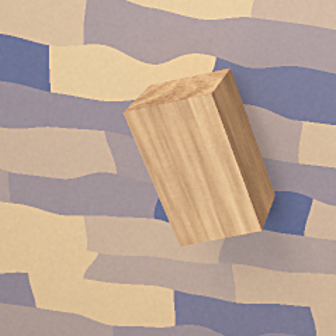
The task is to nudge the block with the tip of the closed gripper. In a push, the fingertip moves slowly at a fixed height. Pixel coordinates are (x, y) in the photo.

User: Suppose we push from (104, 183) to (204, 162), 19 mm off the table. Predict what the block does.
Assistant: It slides along with almost no turn.

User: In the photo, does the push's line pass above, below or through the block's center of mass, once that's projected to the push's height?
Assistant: Through it

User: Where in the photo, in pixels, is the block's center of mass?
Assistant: (205, 157)

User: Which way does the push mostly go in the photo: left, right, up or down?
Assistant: right
